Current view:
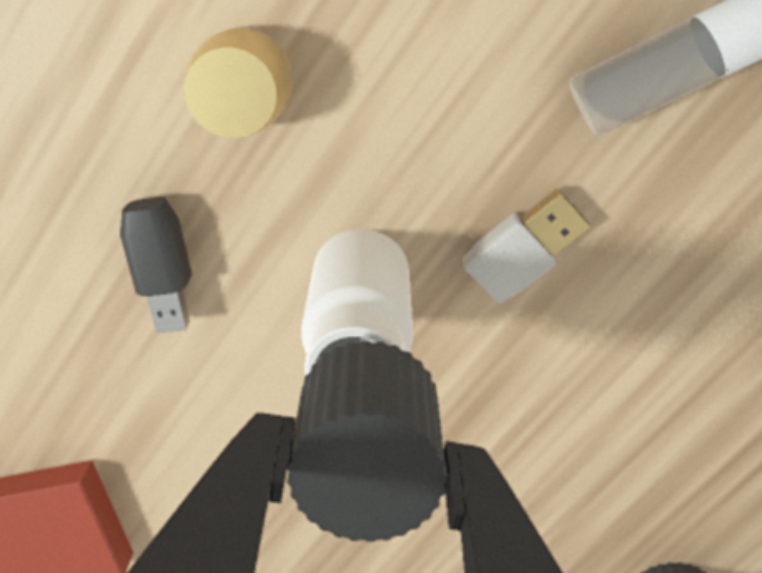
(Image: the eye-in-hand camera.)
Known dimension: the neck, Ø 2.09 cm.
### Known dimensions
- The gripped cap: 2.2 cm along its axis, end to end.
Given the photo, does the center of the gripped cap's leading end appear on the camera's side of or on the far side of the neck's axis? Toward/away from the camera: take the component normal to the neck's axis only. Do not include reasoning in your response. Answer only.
Far side
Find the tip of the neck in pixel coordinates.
(354, 372)
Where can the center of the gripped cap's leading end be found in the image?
(369, 400)
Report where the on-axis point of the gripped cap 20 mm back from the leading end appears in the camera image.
(366, 471)
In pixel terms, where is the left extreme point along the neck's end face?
(306, 369)
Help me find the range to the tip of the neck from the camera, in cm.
16.4 cm
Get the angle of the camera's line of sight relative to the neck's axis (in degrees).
34 degrees
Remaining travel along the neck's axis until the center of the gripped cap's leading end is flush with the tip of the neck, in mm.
8.0 mm
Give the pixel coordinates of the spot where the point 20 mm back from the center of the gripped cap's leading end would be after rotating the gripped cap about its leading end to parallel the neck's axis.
(366, 471)
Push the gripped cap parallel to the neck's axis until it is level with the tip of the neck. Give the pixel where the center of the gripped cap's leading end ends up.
(369, 376)
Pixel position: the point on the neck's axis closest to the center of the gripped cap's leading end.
(353, 395)
